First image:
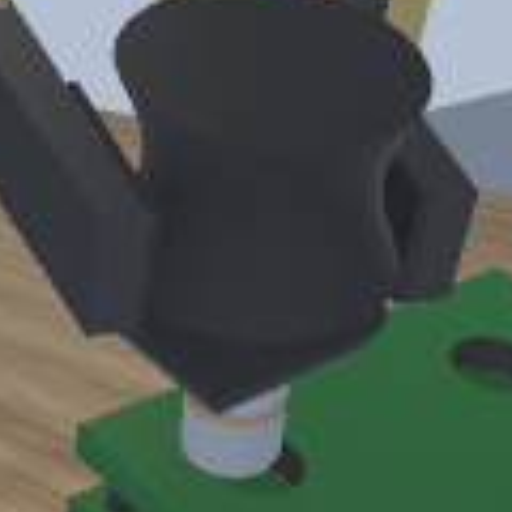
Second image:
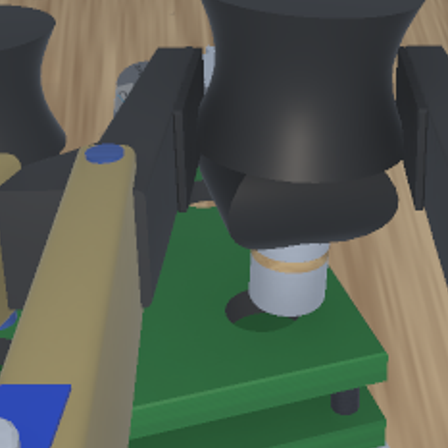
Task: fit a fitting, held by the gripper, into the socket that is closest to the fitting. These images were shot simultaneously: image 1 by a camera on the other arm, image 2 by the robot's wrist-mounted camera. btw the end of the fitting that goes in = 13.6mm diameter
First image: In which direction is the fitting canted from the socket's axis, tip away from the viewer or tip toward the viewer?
Away
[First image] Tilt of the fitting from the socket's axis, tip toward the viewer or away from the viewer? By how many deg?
Away, 2°
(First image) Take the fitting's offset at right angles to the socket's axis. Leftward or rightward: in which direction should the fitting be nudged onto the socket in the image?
Rightward
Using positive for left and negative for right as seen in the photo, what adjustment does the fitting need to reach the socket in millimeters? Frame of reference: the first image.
-3.9 mm
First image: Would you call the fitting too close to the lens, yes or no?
Yes
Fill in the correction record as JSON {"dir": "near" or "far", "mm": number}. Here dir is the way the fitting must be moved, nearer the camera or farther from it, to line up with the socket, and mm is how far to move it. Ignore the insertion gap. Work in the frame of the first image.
{"dir": "far", "mm": 1.6}
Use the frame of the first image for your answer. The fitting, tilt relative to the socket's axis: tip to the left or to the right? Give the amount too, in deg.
Right, 4°
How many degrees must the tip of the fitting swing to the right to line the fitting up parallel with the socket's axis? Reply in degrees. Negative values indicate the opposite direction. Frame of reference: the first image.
-4
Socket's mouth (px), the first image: (255, 462)
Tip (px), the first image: (230, 446)
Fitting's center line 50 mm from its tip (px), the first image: (268, 116)
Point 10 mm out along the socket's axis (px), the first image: (268, 404)
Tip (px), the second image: (286, 295)
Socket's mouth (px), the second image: (263, 308)
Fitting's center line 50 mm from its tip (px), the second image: (306, 25)
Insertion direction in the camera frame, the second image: [0.00, 0.95, 0.32]
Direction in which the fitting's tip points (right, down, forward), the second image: [-0.07, 0.95, 0.32]
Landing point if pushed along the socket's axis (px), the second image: (286, 310)
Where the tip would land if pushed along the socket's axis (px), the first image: (226, 463)
